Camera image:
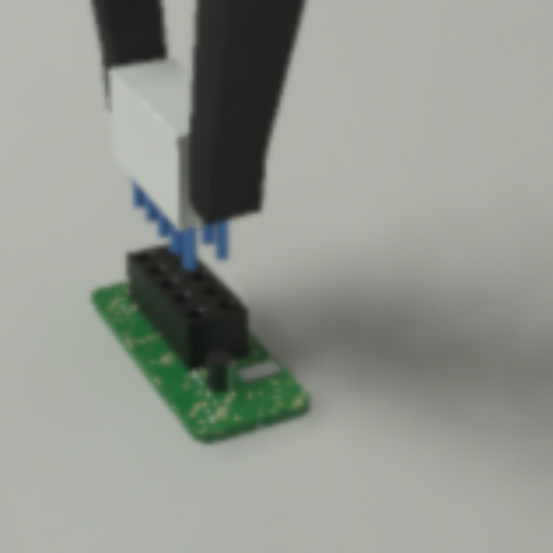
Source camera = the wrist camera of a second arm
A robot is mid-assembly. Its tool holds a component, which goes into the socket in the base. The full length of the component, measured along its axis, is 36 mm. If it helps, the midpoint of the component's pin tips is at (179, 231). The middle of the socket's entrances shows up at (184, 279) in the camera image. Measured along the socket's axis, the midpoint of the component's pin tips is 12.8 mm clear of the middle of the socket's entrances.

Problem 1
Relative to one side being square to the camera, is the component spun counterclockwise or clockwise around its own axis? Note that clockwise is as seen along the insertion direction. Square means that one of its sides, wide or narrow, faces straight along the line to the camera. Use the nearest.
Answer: counterclockwise
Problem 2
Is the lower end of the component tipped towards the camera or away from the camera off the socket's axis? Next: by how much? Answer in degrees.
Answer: 3° away
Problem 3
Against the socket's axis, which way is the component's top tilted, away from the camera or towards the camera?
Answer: towards
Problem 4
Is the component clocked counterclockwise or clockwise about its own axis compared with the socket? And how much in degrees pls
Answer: 0°
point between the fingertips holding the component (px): (179, 155)
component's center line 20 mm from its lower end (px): (177, 156)
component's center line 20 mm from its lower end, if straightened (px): (175, 154)
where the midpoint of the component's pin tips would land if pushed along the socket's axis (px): (181, 277)
